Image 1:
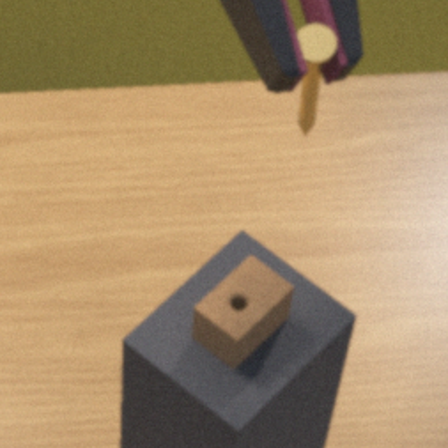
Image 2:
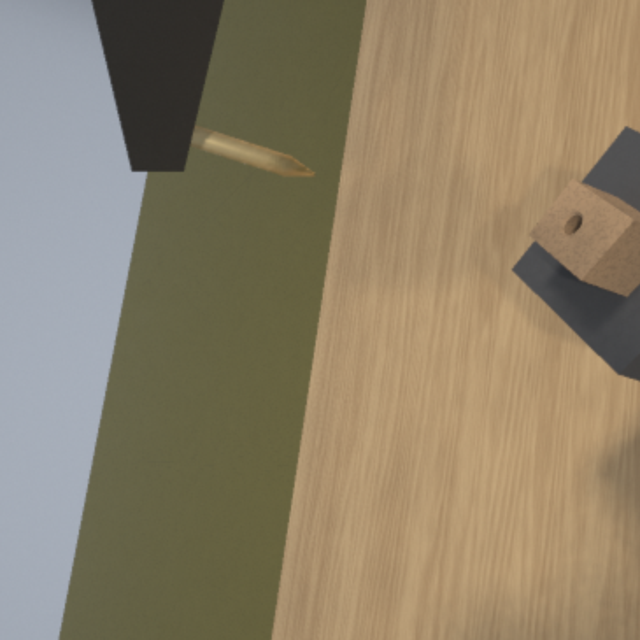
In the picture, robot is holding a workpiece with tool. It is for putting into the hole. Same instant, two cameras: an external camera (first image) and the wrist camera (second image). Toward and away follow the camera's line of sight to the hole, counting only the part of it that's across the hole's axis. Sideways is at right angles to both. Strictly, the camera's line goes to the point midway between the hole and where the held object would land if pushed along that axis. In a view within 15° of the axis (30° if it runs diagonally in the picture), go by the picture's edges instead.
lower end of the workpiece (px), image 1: (305, 135)
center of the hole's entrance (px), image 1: (239, 302)
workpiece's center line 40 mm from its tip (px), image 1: (314, 52)
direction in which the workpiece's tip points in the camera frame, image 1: [0.03, 0.27, 0.96]
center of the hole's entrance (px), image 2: (571, 224)
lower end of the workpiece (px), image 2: (314, 174)
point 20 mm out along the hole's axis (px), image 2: (513, 201)
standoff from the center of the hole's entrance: 77 mm
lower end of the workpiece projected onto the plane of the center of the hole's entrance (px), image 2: (565, 265)
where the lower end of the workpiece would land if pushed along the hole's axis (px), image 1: (277, 301)
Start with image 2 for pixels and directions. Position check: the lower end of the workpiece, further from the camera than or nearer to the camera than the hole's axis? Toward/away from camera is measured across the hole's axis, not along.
nearer
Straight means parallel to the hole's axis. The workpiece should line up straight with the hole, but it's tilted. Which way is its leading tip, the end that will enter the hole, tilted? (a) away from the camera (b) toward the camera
b
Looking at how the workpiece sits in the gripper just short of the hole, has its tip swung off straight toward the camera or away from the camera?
Its tip has swung 10° toward the camera.
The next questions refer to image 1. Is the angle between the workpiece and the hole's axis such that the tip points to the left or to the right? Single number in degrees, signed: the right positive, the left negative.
2
